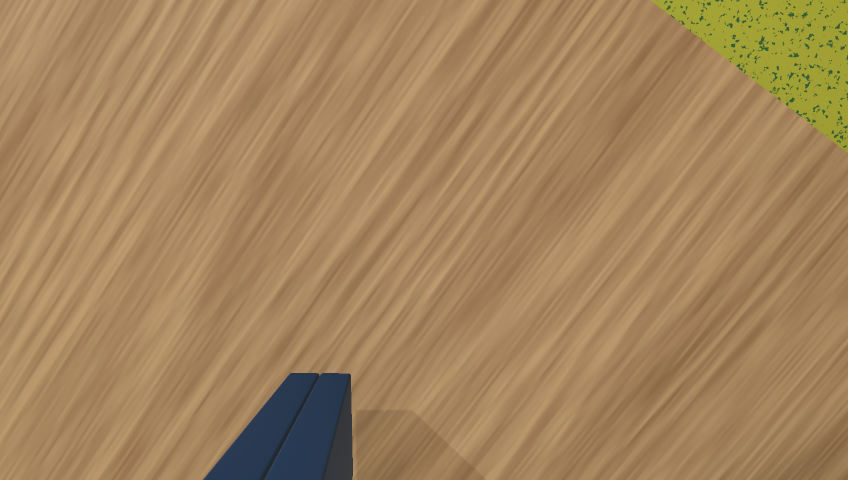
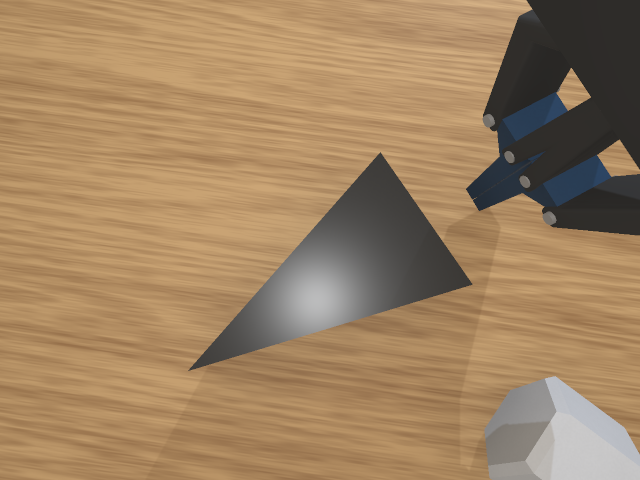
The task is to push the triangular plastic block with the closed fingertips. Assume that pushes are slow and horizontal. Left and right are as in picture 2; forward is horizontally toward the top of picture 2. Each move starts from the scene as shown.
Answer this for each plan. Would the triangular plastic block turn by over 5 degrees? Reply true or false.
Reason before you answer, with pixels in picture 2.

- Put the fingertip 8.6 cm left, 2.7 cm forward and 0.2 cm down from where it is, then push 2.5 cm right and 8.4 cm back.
Center of mass: [345, 269]
Path: [310, 136] to [364, 311]
Looking along the push, its line passes 0.4 cm left of the center of mass.
The fingertip meets that side 33° from head-on, so it slides along it, and the force ends up left of the center of mass.
That turns it clockwise.
Answer: true

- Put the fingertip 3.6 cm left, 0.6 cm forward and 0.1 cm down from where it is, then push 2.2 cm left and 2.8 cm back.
Center of mass: [345, 269]
Path: [415, 177] to [371, 234]
Looking along the push, its line passes 0.1 cm right of the center of mass.
That leaves almost no lever to turn it.
Answer: false

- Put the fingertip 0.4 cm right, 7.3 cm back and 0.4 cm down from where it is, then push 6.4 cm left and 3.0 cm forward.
Center of mass: [345, 269]
Path: [506, 347] to [366, 282]
The line of the push goes through the center of mass.
The fingertip meets that side 48° from head-on, so it slides along it, and the force ends up right of the center of mass.
That turns it counterclockwise.
Answer: true

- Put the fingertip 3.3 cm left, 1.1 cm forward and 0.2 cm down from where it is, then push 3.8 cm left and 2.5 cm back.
Center of mass: [345, 269]
Path: [420, 168] to [341, 218]
Looking along the push, its line passes 2.2 cm right of the center of mass.
Pushing on the right turns it counterclockwise.
Answer: true

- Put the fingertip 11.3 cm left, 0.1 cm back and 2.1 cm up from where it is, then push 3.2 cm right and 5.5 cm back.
Center of mass: [345, 269]
Path: [245, 178] to [322, 309]
Looking along the push, its line passes 1.8 cm right of the center of mass.
Pushing on the right turns it counterclockwise.
Answer: true
